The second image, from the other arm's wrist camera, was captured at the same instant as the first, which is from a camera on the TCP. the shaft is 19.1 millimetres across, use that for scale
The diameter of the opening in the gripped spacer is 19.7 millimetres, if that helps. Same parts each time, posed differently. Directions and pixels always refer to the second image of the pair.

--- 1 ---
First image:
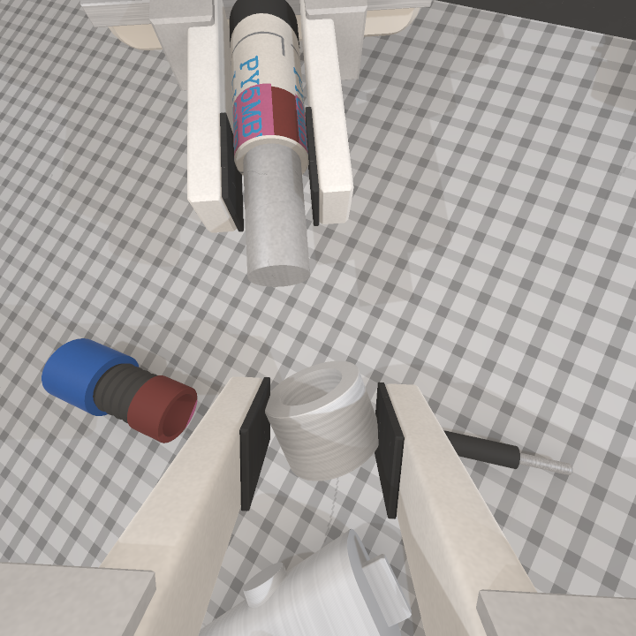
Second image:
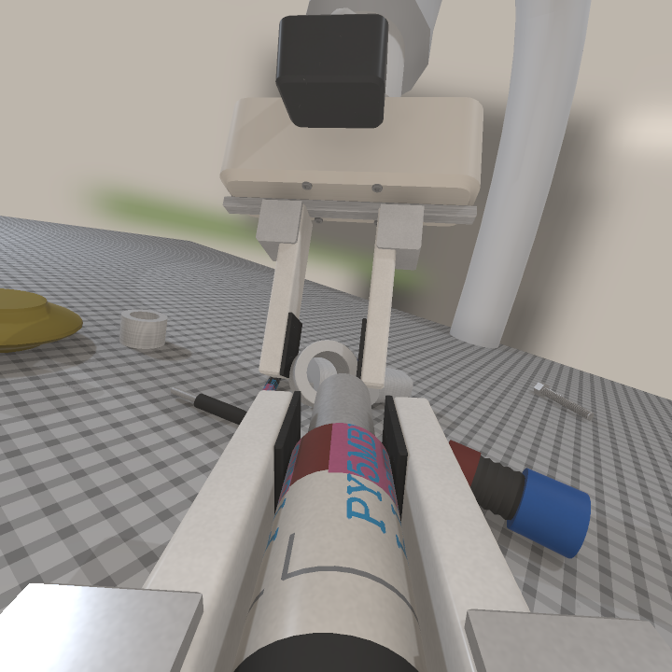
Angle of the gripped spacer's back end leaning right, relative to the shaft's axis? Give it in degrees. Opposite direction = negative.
-15
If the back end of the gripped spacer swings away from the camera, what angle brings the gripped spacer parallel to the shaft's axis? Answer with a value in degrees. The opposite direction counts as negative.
-28
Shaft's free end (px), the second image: [343, 398]
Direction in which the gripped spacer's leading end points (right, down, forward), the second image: [0.27, -0.20, -0.94]

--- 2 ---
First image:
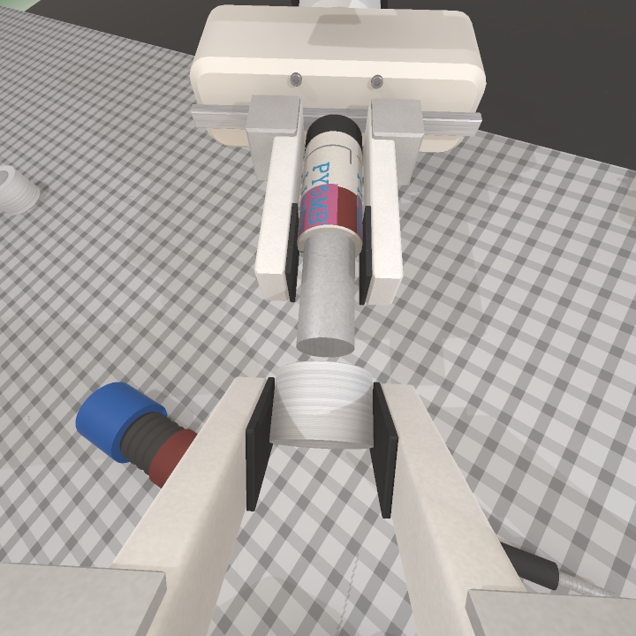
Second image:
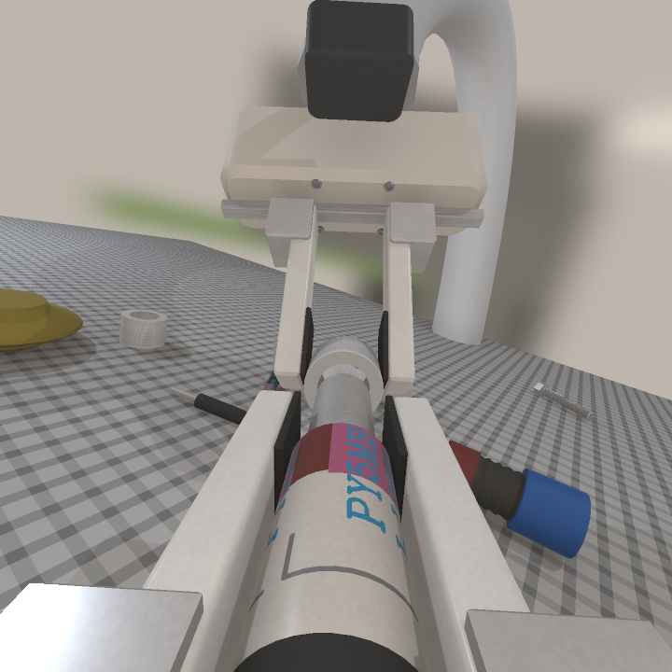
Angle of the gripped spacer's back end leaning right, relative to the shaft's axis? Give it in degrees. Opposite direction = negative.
0
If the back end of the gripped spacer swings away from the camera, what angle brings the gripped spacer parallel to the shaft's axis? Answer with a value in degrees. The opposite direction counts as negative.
0
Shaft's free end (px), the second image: [343, 398]
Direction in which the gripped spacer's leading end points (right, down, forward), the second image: [-0.03, 0.25, -0.97]

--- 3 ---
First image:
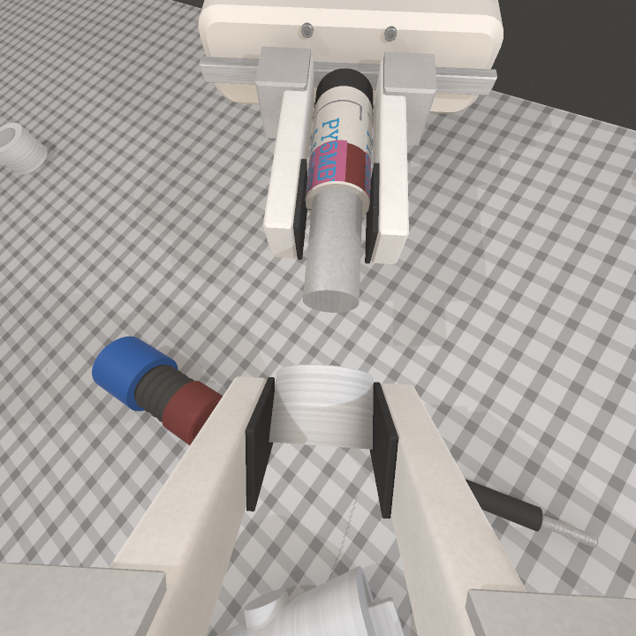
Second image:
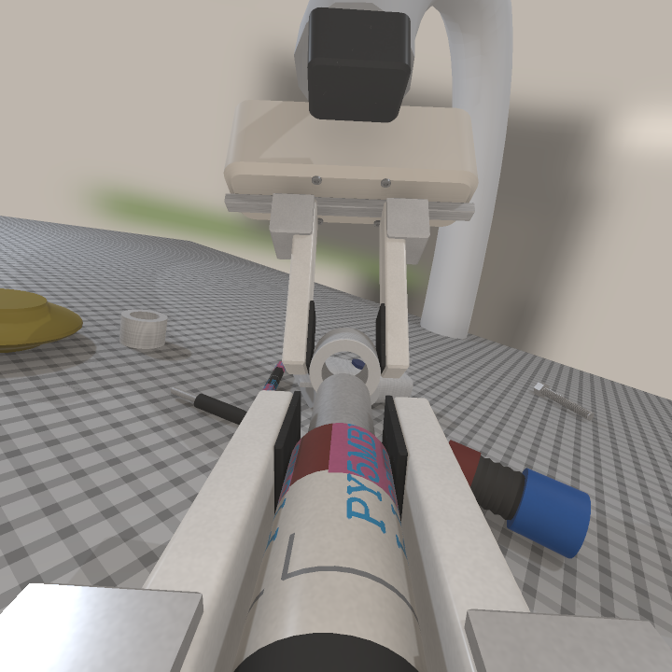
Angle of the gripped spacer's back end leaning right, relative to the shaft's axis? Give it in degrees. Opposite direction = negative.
0
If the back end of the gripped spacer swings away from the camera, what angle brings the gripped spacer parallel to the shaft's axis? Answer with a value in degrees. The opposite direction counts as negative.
0
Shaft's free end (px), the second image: [343, 398]
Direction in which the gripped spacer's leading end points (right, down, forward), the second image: [-0.03, 0.25, -0.97]

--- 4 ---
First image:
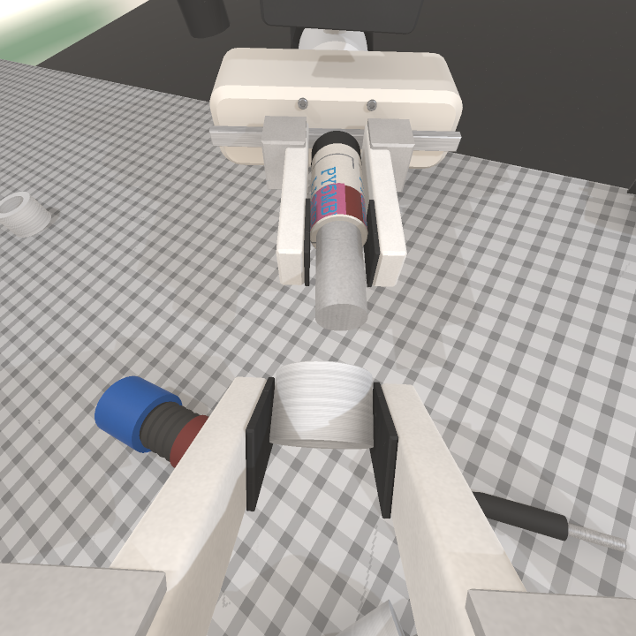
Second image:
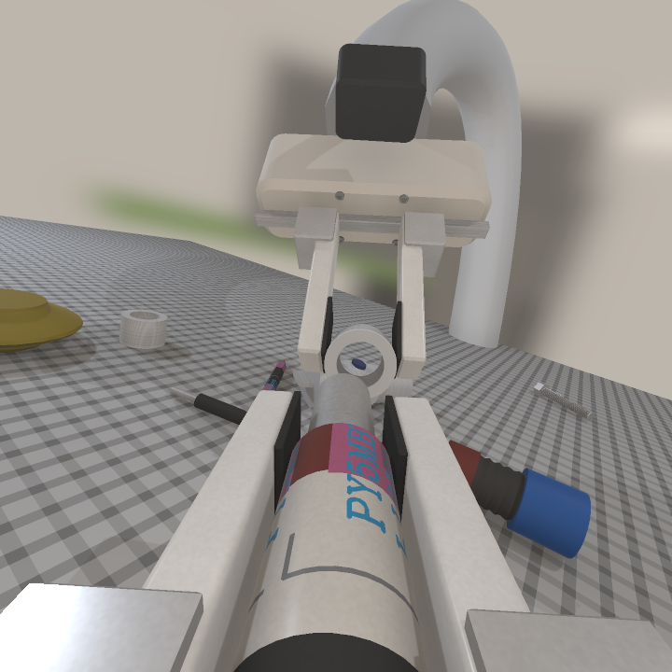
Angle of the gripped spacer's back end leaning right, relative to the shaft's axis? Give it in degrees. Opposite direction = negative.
2
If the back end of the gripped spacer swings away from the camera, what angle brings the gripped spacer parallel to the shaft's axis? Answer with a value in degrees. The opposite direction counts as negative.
-7
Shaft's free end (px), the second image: [343, 398]
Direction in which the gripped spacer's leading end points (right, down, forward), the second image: [-0.07, 0.13, -0.99]
